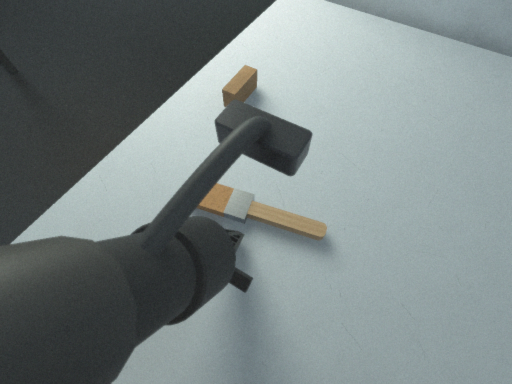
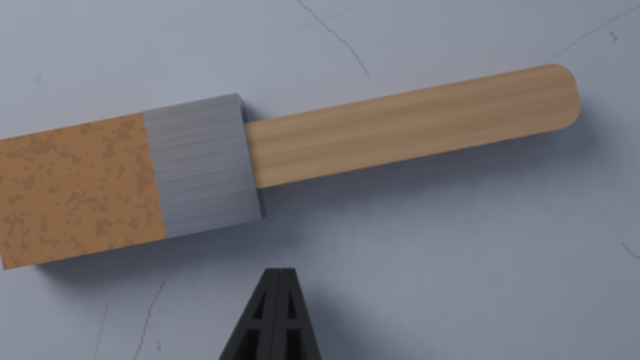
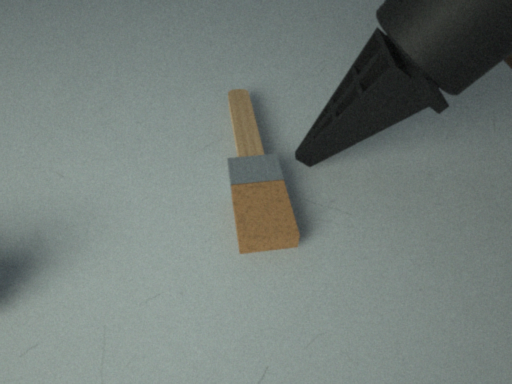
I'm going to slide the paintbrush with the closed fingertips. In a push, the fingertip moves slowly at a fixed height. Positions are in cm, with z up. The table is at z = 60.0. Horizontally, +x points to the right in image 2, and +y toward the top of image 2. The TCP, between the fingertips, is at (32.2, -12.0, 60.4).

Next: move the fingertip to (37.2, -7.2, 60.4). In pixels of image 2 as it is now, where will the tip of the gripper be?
(453, 118)

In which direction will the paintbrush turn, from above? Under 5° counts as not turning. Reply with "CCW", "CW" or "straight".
CCW

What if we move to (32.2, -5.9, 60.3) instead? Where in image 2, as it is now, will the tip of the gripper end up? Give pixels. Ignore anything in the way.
(281, 75)

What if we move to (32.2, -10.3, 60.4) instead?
(281, 227)

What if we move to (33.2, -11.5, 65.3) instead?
(315, 317)

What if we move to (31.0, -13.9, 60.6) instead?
(237, 355)
